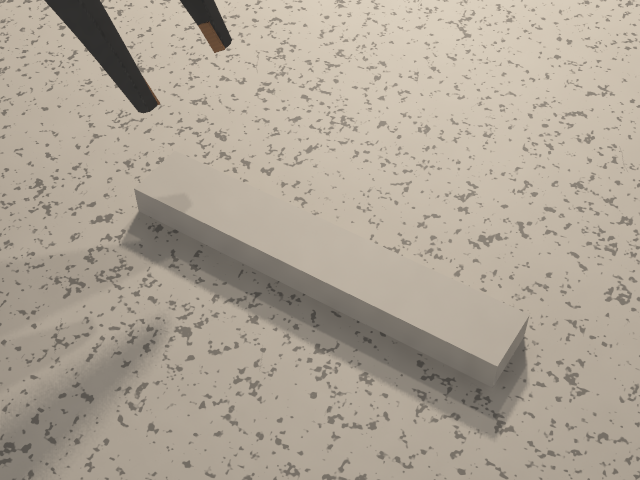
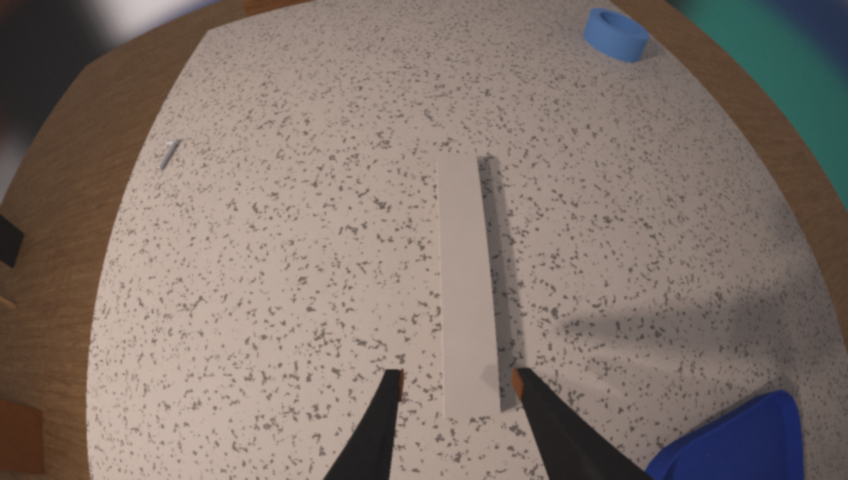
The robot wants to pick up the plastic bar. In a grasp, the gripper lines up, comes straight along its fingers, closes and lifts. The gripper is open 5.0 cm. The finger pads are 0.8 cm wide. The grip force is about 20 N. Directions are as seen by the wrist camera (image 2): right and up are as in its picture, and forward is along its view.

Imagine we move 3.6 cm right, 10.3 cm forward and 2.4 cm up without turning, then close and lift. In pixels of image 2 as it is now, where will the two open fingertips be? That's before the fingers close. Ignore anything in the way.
[460, 290] and [524, 290]

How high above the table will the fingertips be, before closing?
0.1 cm

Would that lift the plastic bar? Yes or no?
No

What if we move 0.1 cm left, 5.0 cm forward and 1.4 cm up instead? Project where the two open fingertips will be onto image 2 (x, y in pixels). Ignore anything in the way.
[406, 321] and [490, 321]

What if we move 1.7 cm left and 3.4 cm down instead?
[371, 436] and [473, 438]

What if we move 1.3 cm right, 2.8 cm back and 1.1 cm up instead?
[435, 380] and [563, 374]

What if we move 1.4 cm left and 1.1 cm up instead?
[371, 352] and [482, 353]

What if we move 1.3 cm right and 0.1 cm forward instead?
[433, 375] and [538, 372]

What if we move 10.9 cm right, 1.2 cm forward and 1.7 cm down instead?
[604, 382] and [670, 371]

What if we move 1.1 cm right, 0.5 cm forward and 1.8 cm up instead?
[427, 335] and [533, 333]

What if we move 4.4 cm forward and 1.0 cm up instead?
[408, 329] and [494, 330]
